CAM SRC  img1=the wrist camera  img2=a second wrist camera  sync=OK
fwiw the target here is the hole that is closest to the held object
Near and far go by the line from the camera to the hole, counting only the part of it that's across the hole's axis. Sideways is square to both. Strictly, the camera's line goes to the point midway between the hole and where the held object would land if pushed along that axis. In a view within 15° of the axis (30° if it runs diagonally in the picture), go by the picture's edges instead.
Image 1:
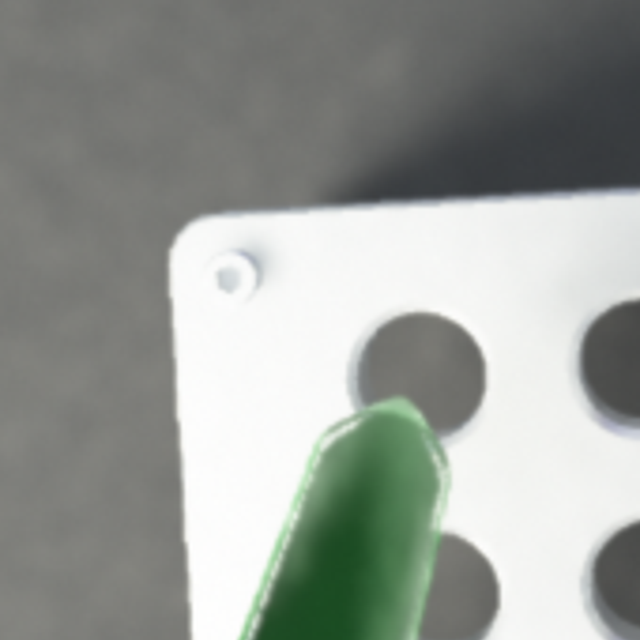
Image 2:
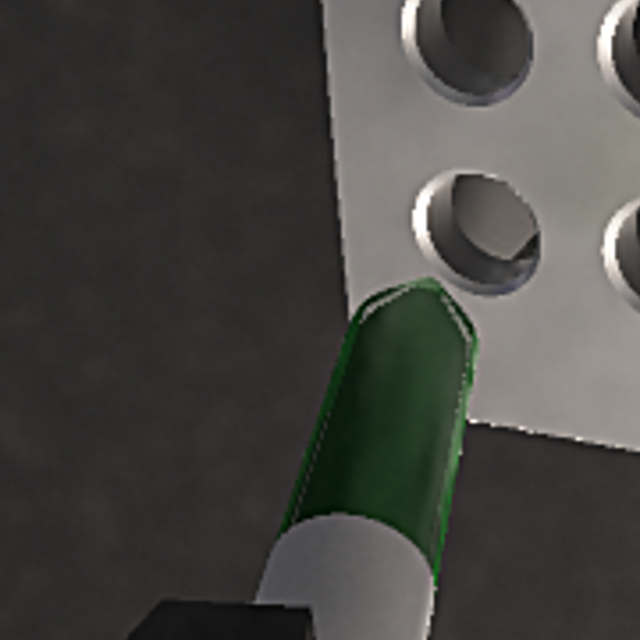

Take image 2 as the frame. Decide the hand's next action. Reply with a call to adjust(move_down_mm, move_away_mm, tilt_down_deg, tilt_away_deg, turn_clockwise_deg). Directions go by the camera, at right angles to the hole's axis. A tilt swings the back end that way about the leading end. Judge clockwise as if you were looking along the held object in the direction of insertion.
adjust(-0.6, 0.7, -14, 13, 0)
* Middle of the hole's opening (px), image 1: [420, 377]
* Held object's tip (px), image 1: [398, 412]
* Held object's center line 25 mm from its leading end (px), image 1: [341, 597]
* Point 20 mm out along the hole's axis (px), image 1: [379, 417]
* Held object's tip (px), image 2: [427, 290]
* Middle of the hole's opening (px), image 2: [476, 233]
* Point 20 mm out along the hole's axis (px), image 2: [376, 329]
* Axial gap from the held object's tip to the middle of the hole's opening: 12.3 mm
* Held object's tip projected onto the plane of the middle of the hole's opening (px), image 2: [485, 233]
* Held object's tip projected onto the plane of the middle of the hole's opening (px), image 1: [422, 388]
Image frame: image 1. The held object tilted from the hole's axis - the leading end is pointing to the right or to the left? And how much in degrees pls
Left, 1°
